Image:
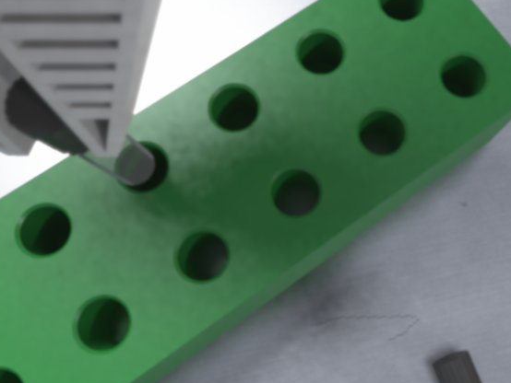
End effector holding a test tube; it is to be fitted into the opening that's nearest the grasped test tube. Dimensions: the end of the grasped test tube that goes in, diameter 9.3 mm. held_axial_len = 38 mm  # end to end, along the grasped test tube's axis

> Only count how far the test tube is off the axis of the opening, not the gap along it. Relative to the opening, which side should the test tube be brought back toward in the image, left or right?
Right
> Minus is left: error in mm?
-0.7 mm
